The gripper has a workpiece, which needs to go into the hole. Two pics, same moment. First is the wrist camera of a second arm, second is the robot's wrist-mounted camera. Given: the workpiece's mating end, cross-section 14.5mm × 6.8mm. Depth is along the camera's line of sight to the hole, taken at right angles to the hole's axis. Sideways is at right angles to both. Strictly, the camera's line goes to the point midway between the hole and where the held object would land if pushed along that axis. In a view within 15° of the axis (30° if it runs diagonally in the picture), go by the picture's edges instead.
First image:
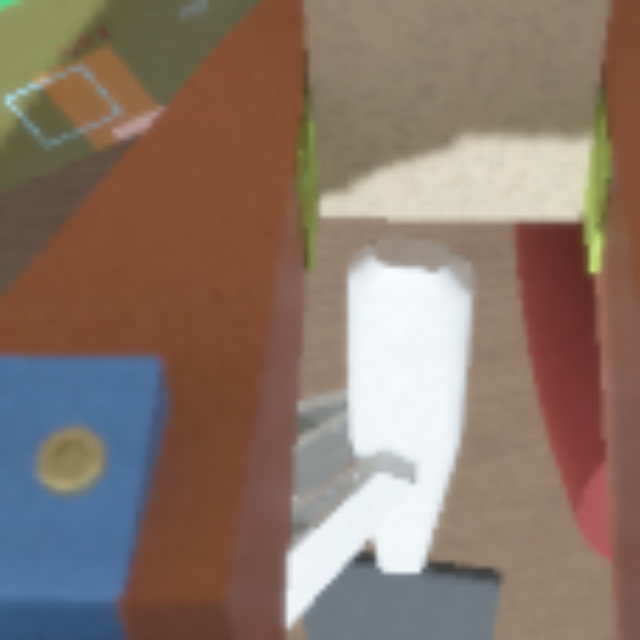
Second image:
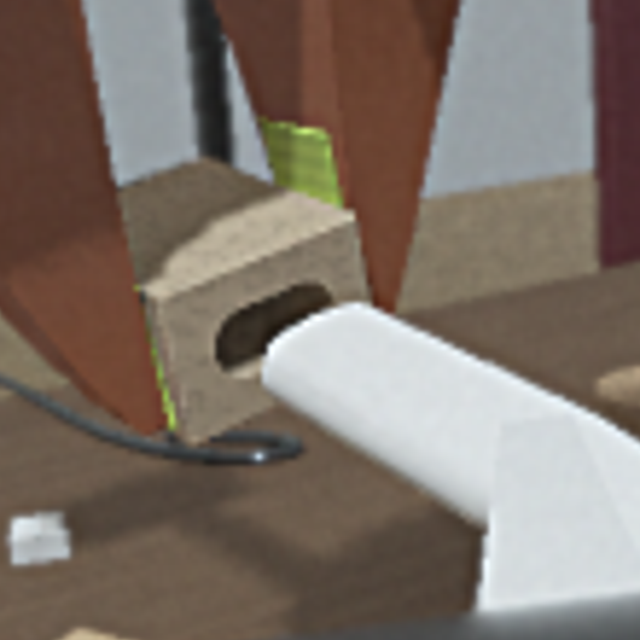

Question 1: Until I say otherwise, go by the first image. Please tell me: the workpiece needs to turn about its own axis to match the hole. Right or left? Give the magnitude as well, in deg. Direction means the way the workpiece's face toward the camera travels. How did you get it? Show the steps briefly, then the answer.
Across its leading end, its midline runs from x=372, y=249 to x=450, y=258
Matched to the hole, that would run from x=372, y=253 to x=450, y=254
So it's rolled about 7° left
So: Right, 7°

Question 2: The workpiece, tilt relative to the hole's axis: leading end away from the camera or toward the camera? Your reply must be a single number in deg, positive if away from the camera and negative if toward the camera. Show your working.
Leading end at x=411, y=253
50 mm back along its center line: x=404, y=465
If it were straight, that would be at x=412, y=462
The difference has a component of 3.4 px toward the camera
At about 7.05 px/mm, that's 3.4 / 7.05 = 0.5 mm
Its tail end leans asin(0.5 / 50) = 1° that way, so its leading end points away from the camera
So: 1

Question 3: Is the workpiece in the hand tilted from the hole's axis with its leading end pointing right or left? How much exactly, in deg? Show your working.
Leading end at x=411, y=253
50 mm back along its center line: x=404, y=465
If it were straight, that would be at x=412, y=462
The difference has a component of 8.5 px left
At about 7.48 px/mm, that's 8.5 / 7.48 = 1.1 mm
Its tail end leans asin(1.1 / 50) = 1° that way, so its leading end points right
So: Right, 1°

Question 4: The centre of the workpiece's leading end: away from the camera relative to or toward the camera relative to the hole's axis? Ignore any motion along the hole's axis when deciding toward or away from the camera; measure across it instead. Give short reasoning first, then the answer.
The first image: leading end at x=411, y=253, hole at x=450, y=147
The second image: leading end at x=302, y=342, hole at x=276, y=329
Let g be the gap along the axis, d the offset away from the first image's camera, and s the offset to the right in the first image
s ≈ -4.2 mm
In the first image it looks 11.9 mm out along the axis: 0.61 g - 0.8 d - 0.02 s = 11.9
In the second image it looks 3.0 mm out along the axis: 0.58 g + 0.58 d + 0.56 s = 3.0
Solving: g = 13.6 mm, d = -4.4 mm
So: Toward

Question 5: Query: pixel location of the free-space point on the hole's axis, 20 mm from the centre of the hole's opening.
x=448, y=252

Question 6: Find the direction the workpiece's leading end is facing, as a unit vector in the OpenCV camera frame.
[0.04, -0.72, -0.70]

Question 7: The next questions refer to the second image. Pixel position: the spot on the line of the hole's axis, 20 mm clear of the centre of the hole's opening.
x=375, y=381

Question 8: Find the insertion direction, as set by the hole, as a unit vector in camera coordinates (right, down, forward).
[-0.58, -0.25, 0.77]

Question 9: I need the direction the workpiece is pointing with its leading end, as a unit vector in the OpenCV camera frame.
[-0.56, -0.25, 0.79]

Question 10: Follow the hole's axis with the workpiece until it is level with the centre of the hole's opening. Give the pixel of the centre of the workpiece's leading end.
x=237, y=308

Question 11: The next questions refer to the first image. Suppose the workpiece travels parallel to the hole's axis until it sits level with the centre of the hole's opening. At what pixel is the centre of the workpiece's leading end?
x=411, y=181

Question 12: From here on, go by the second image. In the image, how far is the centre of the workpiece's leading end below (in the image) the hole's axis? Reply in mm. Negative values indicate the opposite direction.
-0.1
